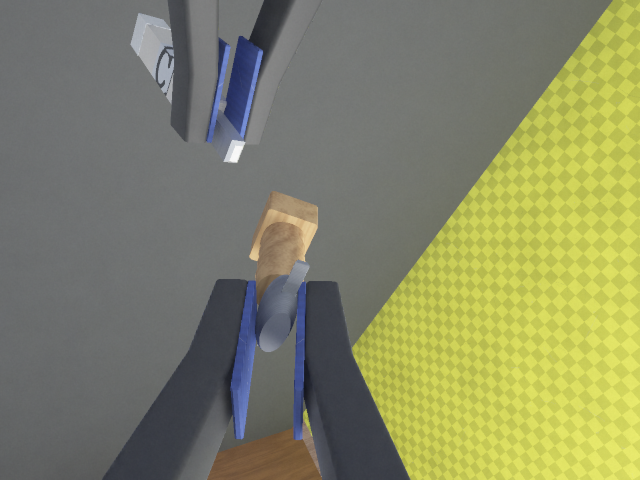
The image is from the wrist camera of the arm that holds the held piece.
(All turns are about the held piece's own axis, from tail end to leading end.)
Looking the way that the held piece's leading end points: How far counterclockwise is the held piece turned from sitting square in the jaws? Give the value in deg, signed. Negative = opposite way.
-20
